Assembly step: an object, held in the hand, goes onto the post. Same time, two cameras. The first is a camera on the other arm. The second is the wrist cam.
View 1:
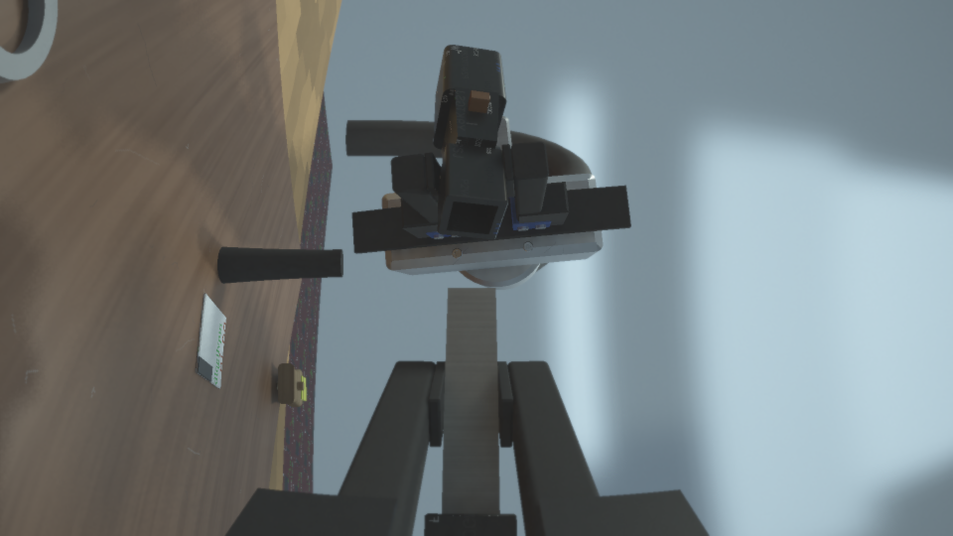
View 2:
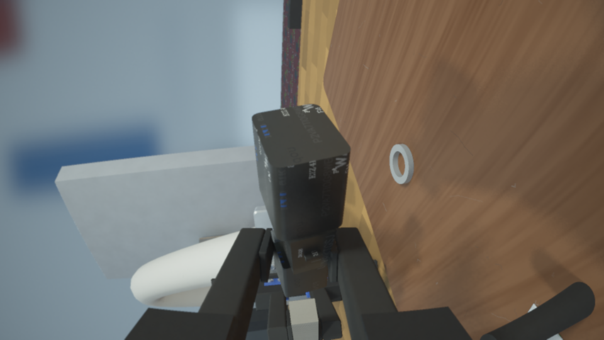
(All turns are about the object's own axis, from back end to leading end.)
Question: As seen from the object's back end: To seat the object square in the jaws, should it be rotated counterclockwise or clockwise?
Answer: Clockwise
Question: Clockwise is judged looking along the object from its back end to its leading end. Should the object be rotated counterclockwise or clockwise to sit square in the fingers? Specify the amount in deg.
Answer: Clockwise, 18 degrees
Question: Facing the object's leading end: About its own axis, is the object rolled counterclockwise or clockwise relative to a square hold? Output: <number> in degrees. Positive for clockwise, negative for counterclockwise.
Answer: 18
